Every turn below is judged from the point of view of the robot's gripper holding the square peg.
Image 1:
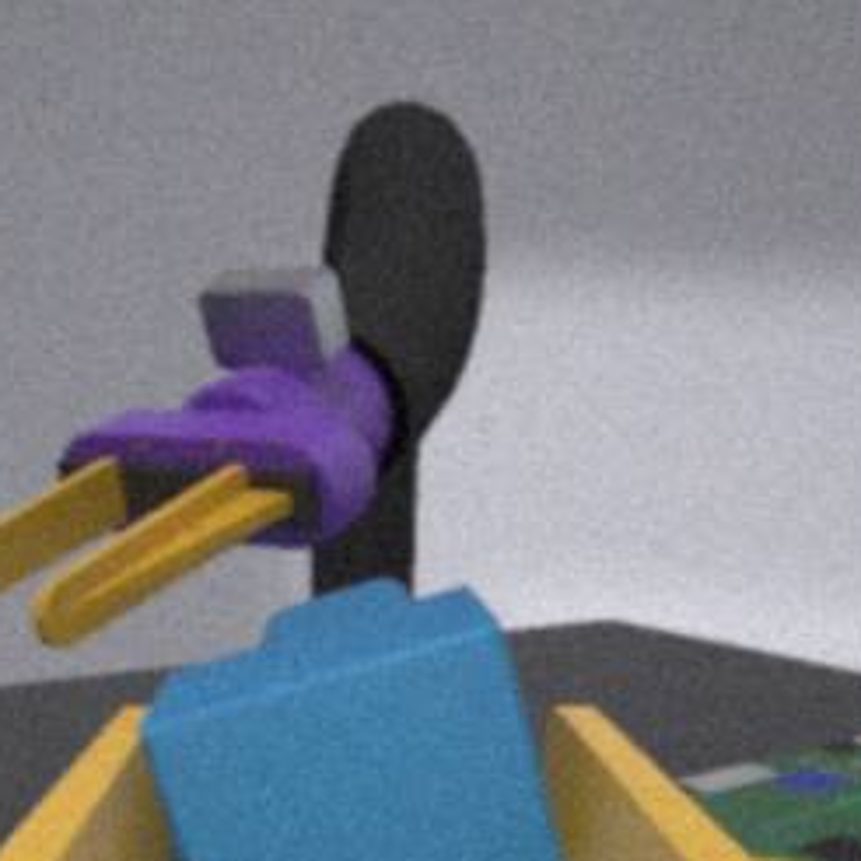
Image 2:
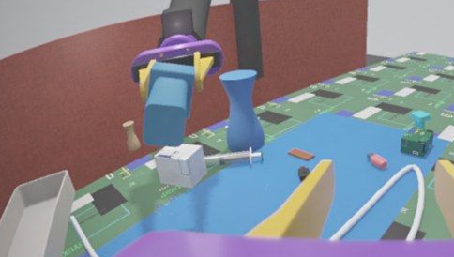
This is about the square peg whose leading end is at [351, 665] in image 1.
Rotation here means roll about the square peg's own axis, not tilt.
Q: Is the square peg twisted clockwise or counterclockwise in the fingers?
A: Counterclockwise
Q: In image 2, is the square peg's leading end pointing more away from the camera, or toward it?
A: Toward
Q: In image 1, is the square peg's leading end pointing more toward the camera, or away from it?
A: Away
